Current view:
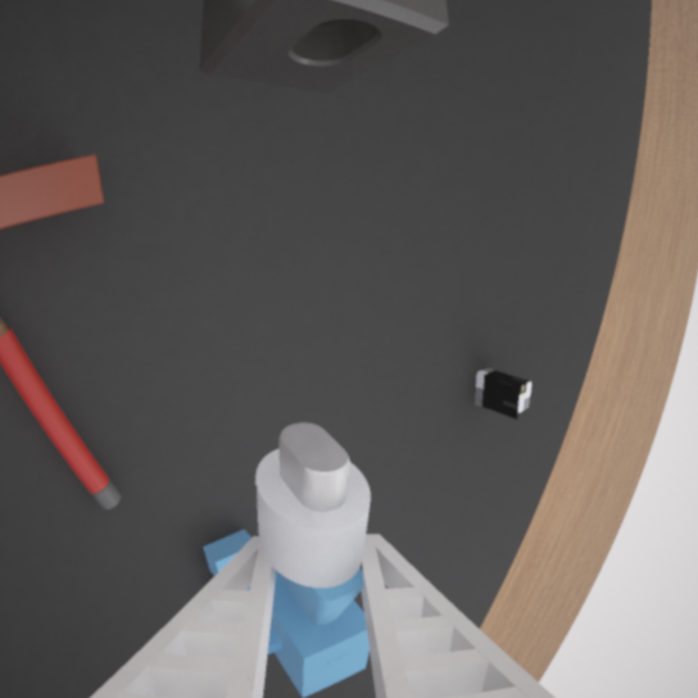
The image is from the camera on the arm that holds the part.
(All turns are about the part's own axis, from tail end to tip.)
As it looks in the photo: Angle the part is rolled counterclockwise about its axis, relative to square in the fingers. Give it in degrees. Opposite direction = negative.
+29
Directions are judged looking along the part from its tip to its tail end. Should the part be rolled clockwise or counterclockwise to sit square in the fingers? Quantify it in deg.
clockwise, 29°
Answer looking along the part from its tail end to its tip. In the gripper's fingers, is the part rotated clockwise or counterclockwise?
clockwise
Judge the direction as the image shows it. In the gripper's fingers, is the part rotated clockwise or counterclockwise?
counterclockwise
